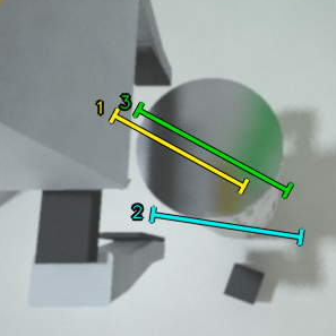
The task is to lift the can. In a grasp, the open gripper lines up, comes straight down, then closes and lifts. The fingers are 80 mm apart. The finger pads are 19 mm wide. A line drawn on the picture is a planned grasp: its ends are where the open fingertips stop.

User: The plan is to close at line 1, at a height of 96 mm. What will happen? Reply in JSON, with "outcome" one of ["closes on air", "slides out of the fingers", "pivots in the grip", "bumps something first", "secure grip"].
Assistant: {"outcome": "bumps something first"}
